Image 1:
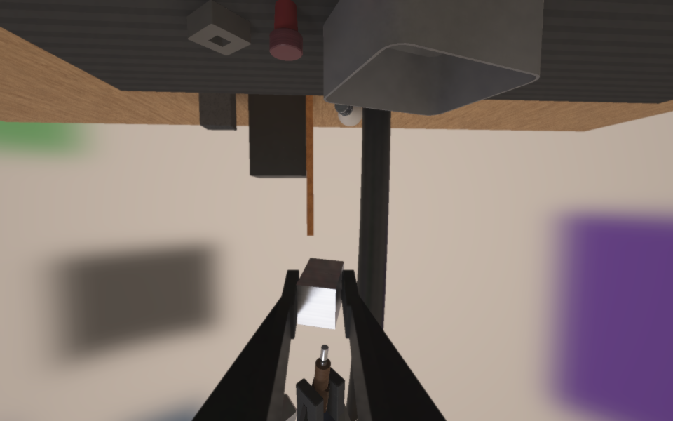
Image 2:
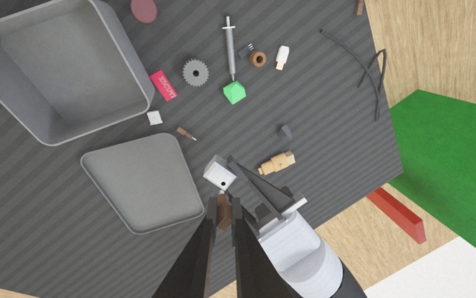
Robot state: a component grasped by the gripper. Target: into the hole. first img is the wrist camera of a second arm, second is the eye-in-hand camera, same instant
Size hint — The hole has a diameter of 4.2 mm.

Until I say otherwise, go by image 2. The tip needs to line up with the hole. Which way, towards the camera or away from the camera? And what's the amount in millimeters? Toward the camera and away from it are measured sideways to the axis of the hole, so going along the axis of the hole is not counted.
1 mm away
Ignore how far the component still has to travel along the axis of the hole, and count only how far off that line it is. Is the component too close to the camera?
Yes.
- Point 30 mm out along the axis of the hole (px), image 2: (222, 201)
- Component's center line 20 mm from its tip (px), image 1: (321, 376)
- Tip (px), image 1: (324, 347)
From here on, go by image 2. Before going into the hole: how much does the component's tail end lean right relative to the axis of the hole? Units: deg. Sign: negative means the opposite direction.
4
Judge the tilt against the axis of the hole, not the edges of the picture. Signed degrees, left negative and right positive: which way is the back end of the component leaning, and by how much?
+4°
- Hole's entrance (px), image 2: (223, 183)
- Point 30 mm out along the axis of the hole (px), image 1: (324, 368)
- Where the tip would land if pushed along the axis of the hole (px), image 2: (222, 182)
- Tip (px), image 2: (221, 192)
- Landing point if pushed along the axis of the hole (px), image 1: (325, 320)
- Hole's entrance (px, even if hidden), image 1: (324, 322)
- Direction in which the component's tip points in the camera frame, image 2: [-0.12, -0.26, 0.96]
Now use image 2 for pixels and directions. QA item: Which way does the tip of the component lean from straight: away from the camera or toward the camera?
The tip leans 2° away from the camera.
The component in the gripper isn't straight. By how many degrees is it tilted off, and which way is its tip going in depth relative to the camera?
2°, tip away from the camera
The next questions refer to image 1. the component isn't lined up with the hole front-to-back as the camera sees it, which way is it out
back, away from the camera
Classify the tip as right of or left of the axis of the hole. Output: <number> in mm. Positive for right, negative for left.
0
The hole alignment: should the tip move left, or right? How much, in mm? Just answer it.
0 mm
